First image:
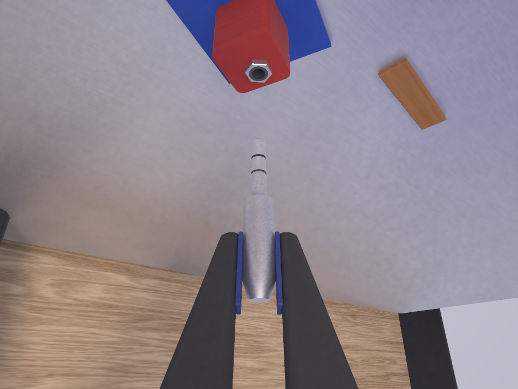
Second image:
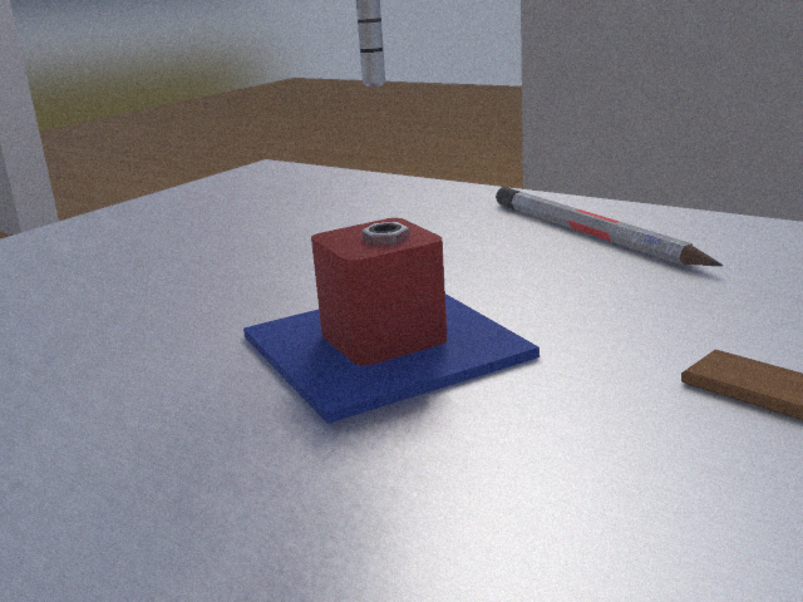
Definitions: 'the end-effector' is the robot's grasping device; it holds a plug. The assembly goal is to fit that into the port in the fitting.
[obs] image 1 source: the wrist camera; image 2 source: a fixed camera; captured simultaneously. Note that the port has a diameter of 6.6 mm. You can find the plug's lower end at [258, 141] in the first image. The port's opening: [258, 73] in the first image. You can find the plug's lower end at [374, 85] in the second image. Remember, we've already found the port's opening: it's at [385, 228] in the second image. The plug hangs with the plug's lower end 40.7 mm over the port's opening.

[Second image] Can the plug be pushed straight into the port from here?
Yes. It's lined up and straight, so push it straight in.

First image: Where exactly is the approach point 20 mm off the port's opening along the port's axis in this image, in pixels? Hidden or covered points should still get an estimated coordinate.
[258, 105]

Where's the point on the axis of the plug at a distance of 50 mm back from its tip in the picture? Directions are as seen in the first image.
[258, 248]

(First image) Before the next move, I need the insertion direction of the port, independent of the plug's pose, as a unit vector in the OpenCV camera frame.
[0.00, -0.89, 0.46]

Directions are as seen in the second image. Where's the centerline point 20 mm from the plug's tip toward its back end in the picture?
[368, 8]

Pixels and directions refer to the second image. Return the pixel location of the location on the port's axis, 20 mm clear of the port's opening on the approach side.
[380, 160]

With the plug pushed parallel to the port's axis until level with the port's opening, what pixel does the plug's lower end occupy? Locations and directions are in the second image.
[385, 228]

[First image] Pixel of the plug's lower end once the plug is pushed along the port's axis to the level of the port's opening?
[258, 74]
